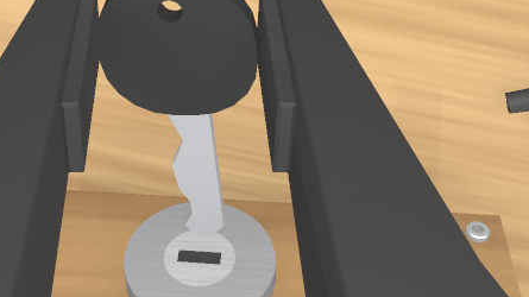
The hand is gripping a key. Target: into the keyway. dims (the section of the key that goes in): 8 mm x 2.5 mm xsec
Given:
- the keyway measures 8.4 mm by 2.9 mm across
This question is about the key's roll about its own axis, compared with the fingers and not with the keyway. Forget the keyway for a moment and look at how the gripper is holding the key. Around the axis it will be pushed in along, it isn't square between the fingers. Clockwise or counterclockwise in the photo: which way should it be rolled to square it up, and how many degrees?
counterclockwise, 9 degrees
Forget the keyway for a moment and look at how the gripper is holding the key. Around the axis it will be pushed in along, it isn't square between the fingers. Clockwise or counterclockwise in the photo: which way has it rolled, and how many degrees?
clockwise, 9 degrees
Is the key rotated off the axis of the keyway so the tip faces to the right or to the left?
Right
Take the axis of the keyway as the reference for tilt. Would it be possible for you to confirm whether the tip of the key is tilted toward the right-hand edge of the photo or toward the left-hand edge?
It is tilted toward the right-hand edge.
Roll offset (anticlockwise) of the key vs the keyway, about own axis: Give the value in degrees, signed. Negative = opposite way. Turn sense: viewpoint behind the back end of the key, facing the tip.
-1
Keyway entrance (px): (199,257)
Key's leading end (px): (204,231)
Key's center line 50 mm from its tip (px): (172,9)
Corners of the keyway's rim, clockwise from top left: (179,249), (221,252), (220,264), (177,261)
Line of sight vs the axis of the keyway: 40°
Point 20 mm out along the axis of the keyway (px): (195,182)
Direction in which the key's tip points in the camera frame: [0.12, 0.84, 0.53]
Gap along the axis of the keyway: 7.5 mm
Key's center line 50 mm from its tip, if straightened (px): (194,10)
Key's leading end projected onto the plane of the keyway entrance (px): (206,257)
